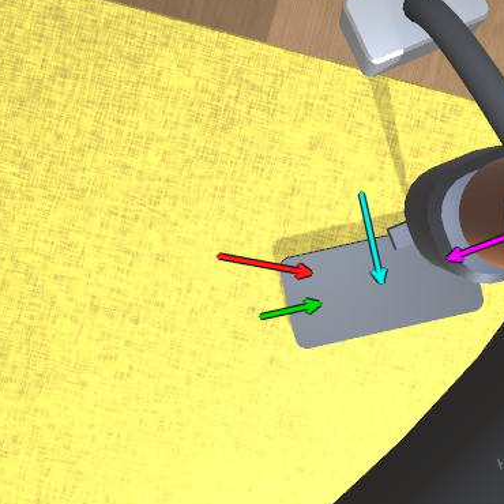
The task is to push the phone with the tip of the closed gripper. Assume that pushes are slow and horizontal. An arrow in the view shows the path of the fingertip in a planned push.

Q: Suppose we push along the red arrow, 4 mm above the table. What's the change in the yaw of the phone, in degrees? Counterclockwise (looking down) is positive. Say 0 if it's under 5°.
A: 0
